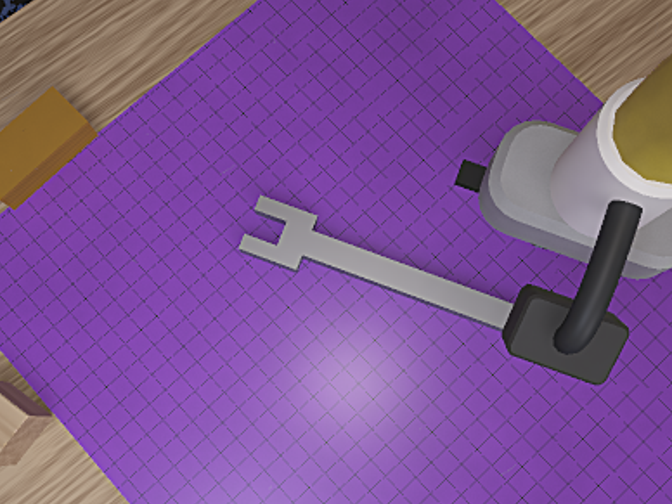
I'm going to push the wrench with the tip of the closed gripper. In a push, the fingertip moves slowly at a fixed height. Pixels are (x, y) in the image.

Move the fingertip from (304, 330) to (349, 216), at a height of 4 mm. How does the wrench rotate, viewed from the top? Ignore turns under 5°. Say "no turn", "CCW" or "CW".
CW
